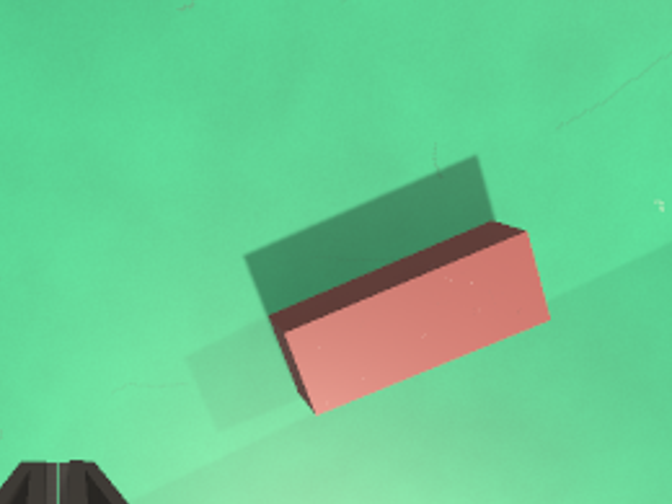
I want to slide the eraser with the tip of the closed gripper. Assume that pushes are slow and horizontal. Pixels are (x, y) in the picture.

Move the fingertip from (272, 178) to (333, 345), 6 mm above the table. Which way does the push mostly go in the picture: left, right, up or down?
down

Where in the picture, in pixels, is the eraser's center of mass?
(404, 317)

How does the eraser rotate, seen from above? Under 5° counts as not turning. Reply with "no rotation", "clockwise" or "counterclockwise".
counterclockwise
